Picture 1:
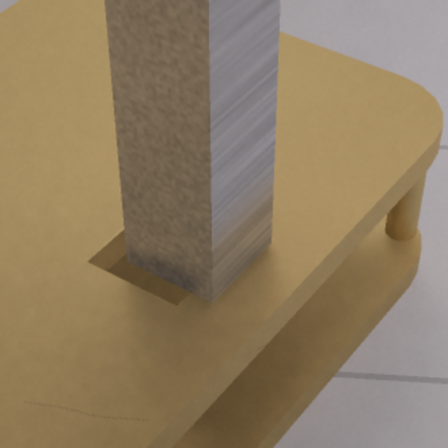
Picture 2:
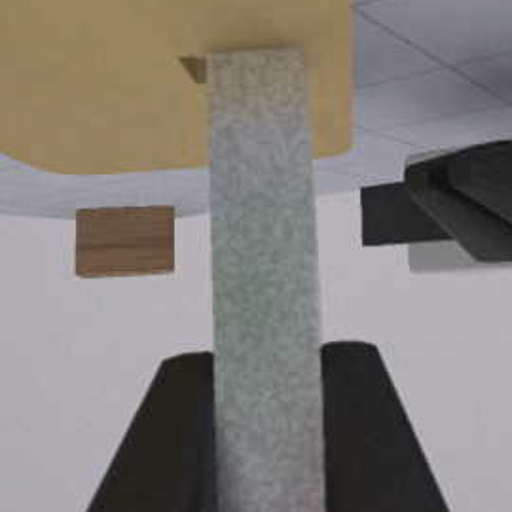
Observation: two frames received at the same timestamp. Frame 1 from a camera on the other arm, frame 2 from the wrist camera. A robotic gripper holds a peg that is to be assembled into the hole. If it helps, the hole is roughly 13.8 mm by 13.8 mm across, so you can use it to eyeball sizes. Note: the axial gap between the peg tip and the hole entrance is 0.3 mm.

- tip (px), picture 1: [199, 252]
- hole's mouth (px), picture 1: [164, 251]
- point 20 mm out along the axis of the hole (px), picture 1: [159, 119]
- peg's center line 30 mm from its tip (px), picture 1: [194, 43]
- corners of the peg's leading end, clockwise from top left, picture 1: [127, 261], [187, 205], [271, 243], [212, 303]
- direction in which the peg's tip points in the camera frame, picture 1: [0.02, 0.67, 0.74]
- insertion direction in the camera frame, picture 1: [0.00, 0.68, 0.74]
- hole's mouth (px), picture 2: [234, 69]
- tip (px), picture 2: [259, 64]
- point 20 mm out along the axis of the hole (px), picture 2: [239, 204]
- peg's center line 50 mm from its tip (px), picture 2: [275, 434]
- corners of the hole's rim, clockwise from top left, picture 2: [176, 57], [276, 50], [285, 79], [197, 86]
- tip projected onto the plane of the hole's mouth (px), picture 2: [259, 63]
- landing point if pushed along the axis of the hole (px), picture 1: [199, 253]
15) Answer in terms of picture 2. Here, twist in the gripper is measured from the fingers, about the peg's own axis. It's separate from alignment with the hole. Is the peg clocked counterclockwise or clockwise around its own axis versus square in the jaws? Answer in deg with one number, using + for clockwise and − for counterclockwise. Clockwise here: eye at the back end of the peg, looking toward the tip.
0
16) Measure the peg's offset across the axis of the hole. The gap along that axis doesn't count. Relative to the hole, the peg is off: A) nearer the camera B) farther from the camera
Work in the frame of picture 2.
A
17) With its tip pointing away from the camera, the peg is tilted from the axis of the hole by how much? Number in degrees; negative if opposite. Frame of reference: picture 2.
-1
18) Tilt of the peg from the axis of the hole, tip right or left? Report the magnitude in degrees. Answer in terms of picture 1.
right, 1°
